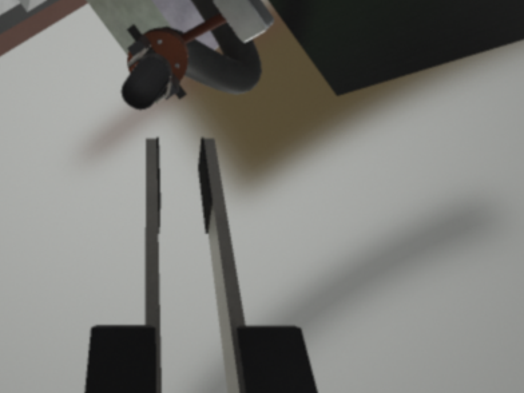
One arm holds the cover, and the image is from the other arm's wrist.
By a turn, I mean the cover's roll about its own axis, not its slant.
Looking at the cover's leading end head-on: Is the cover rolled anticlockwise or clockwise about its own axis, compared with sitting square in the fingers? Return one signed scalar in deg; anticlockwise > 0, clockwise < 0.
17

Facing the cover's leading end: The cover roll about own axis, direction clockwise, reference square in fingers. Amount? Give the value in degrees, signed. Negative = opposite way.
-17

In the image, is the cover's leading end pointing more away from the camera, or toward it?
Toward
